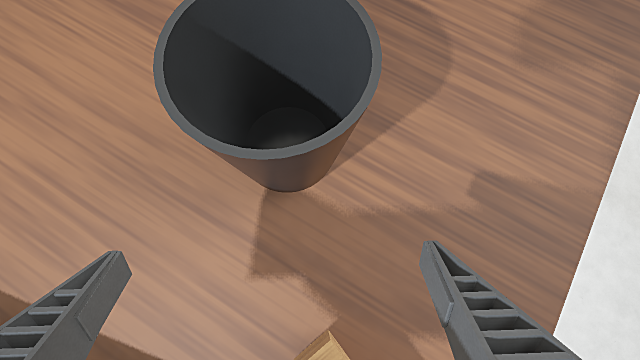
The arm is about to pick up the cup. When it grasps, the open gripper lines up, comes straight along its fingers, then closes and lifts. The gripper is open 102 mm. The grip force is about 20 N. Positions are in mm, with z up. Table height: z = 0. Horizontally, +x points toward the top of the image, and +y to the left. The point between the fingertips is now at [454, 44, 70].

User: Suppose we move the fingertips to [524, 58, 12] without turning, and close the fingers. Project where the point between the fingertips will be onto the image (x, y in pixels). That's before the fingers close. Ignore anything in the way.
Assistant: [268, 140]

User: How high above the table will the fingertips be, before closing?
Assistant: 12 mm

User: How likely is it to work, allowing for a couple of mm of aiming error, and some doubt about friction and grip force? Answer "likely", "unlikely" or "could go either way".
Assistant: likely
